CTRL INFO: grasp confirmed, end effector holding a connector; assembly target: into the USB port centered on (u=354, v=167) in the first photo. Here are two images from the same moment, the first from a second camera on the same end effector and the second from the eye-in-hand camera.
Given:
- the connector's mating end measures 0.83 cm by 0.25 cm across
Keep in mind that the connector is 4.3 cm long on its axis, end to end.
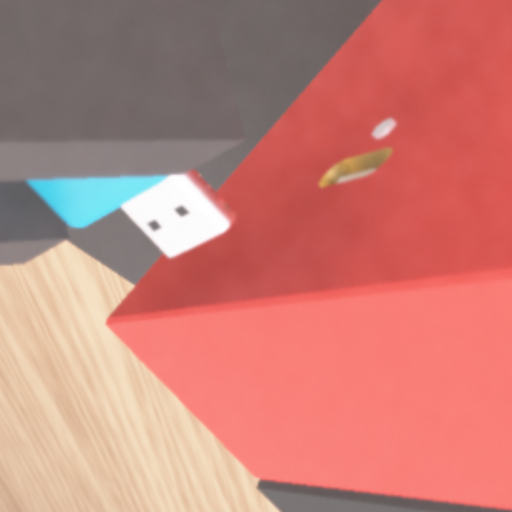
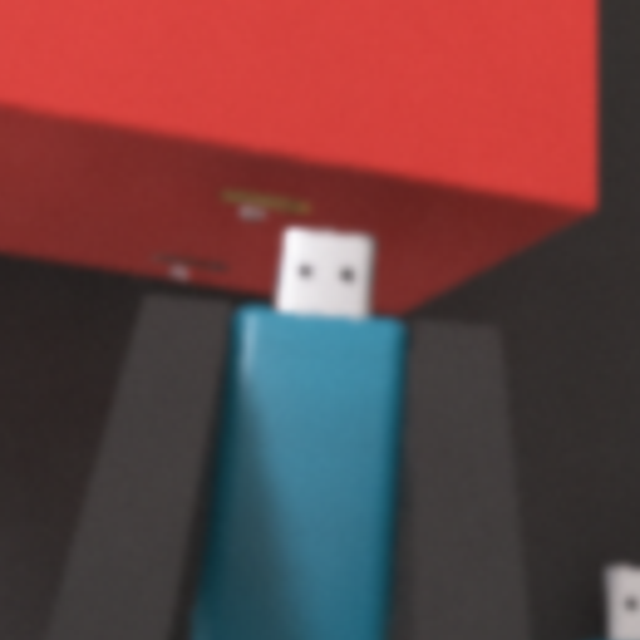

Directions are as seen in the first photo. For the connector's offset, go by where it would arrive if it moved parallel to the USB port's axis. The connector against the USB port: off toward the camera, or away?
toward the camera
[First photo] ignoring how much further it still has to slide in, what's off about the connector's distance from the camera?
it's too close
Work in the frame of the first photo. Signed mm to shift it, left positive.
-12.6 mm
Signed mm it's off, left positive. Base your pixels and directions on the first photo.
12.6 mm
